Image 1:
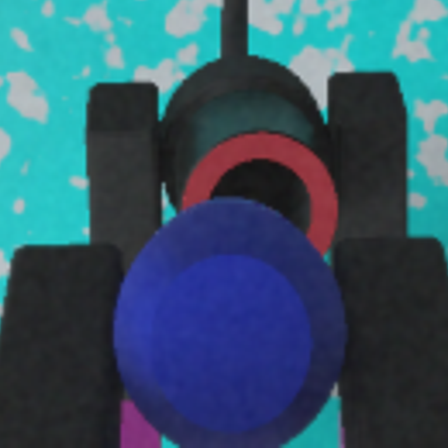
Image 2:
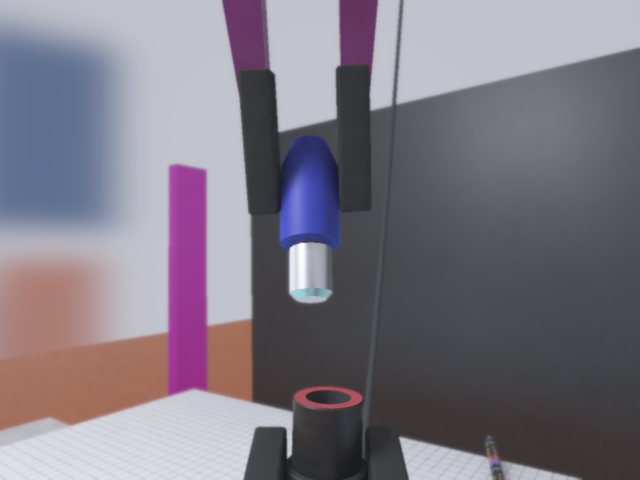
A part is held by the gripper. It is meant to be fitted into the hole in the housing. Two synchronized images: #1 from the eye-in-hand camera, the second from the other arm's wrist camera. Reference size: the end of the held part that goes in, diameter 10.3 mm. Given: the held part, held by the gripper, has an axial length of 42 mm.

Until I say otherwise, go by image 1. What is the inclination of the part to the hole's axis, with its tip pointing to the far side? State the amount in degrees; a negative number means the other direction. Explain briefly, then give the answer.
If it were straight, the part would be seen about 22° from end-on
It's seen about 4° from end-on
Its back end leans 22 - 4 = 18° to the near side, so its tip points to the far side
Answer: 18
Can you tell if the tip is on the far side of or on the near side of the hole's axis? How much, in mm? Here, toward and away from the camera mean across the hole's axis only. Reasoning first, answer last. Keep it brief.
Image 1: tip at [227, 286], hole at [259, 211]
Image 2: tip at [311, 299], hole at [328, 396]
Let g be the gap along the axis, d the offset away from image 1's camera, and s the offset to the right in image 1
s ≈ -4.3 mm
In image 1 it looks 5.1 mm out along the axis: 0.35 g + 0.94 d + 0.03 s = 5.1
In image 2 it looks 21.6 mm out along the axis: 0.96 g - 0.29 d + 0.05 s = 21.6
Solving: g = 21.9 mm, d = -2.6 mm
Answer: Near side, 2.6 mm
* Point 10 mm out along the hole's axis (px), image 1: [269, 250]
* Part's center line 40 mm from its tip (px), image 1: [230, 338]
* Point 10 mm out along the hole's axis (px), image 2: [329, 353]
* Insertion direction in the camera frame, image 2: [-0.03, 1.00, -0.04]
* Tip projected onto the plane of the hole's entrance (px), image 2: [308, 394]
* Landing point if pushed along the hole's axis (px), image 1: [212, 196]
